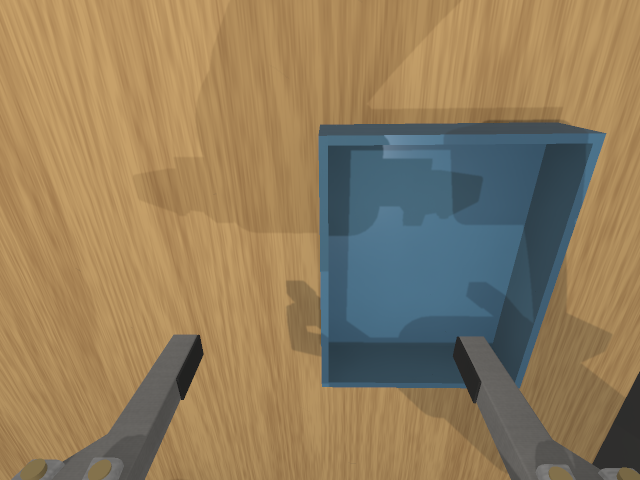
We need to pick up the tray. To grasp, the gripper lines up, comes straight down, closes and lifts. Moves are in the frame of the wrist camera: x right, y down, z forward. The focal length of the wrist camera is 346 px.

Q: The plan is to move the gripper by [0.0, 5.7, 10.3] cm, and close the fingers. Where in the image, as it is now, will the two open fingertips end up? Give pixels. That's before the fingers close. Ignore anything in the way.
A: [255, 383] and [392, 384]

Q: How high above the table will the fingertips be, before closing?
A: 1.9 cm

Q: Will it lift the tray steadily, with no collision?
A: No
